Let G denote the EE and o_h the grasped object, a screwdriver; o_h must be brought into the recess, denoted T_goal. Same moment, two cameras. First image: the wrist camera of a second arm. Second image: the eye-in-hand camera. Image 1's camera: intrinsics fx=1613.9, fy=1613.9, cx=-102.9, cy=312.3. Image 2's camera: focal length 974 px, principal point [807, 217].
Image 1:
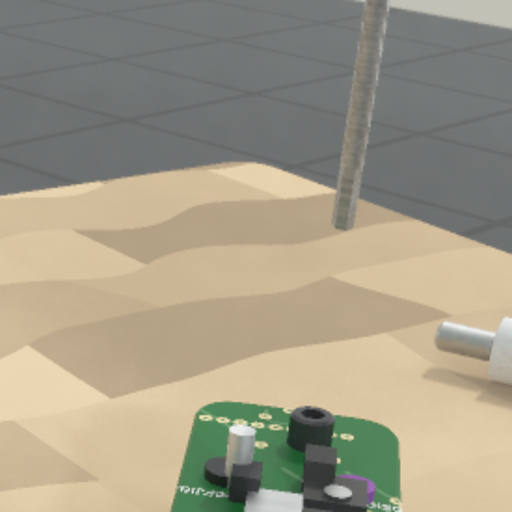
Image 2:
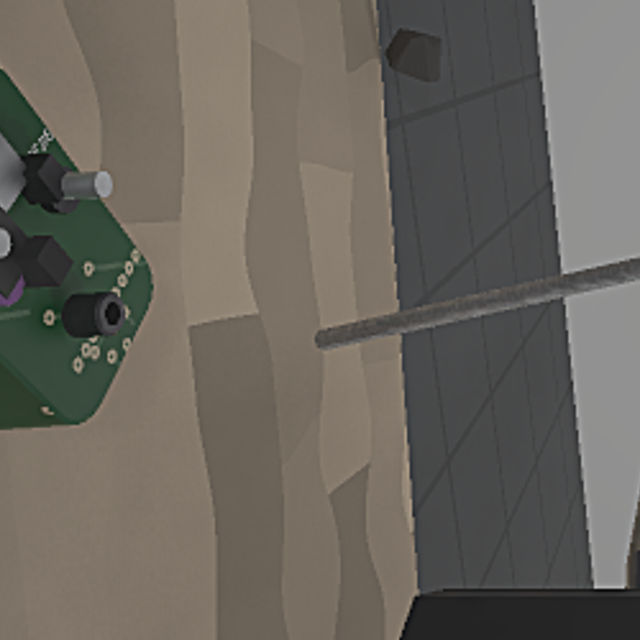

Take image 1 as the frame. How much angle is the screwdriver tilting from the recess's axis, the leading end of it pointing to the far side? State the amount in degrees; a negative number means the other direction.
15
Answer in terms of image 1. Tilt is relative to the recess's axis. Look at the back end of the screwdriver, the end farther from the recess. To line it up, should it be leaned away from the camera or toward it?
Away
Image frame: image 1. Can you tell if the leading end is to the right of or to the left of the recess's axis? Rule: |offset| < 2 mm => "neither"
neither
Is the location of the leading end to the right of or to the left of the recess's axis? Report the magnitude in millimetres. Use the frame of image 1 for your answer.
1 mm right
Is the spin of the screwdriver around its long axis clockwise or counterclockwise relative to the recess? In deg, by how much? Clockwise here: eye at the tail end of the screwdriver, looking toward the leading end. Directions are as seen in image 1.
Can't tell exactly from this view: somewhere between 19 deg clockwise and 14 deg counterclockwise. I'd look again from closer, or from another side.
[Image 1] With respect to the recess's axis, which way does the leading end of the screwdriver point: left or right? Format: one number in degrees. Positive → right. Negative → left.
-1
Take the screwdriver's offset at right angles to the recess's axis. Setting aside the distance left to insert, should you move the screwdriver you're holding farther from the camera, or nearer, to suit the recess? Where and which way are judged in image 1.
Nearer
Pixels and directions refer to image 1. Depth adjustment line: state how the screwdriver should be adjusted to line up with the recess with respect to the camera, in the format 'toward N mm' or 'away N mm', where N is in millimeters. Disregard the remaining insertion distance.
toward 8 mm
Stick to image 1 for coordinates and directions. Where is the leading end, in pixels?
[342, 226]
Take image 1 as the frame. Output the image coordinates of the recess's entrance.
[312, 414]
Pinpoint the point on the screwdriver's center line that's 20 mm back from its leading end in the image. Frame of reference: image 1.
[362, 97]
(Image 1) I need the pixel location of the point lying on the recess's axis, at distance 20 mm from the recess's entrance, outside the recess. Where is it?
[330, 279]
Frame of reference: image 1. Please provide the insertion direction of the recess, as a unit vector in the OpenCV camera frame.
[-0.03, 0.93, 0.36]
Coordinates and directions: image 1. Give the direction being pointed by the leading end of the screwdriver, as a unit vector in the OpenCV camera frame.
[0.03, 0.81, 0.58]
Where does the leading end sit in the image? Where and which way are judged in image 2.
[320, 340]
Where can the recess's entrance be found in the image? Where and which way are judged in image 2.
[112, 313]
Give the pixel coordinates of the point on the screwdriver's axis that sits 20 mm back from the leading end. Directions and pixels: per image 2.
[446, 312]
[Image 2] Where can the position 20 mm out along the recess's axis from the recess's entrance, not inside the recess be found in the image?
[262, 304]
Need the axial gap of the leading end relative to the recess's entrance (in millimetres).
25
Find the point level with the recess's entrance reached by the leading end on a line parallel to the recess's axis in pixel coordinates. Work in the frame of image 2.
[139, 352]
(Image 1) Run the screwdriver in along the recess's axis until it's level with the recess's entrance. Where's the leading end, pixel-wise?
[320, 392]
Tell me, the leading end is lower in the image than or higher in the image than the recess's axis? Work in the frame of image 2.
lower
